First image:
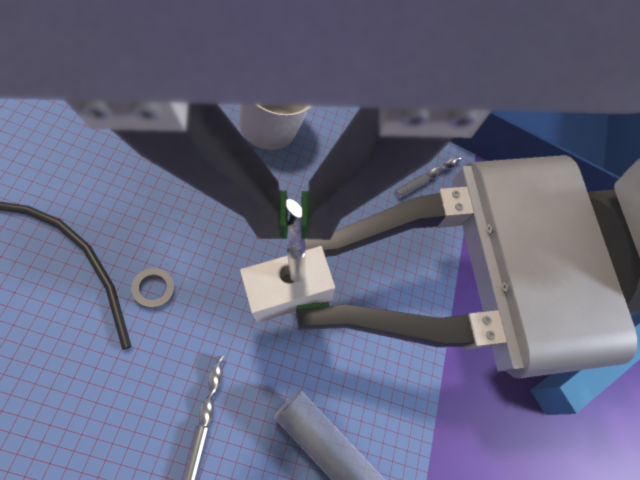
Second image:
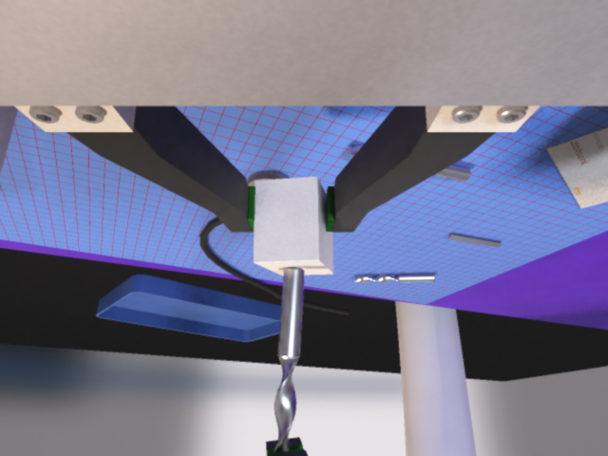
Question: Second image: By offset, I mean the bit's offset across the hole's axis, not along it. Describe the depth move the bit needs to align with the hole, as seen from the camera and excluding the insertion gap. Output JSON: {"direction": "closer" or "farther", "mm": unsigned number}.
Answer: {"direction": "farther", "mm": 4.4}

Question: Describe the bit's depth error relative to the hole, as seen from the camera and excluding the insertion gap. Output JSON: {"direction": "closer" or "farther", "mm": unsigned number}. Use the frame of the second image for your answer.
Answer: {"direction": "closer", "mm": 4.4}

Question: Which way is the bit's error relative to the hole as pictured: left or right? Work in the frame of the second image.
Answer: Right

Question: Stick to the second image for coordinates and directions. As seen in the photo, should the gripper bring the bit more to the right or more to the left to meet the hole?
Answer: It should bring it more to the left.

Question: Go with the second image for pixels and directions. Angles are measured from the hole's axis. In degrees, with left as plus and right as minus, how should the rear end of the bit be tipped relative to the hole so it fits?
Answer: -4°

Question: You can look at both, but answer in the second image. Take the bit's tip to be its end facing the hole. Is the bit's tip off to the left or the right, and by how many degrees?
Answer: The right, 4°

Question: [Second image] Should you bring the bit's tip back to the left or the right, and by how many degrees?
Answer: The left, 4°
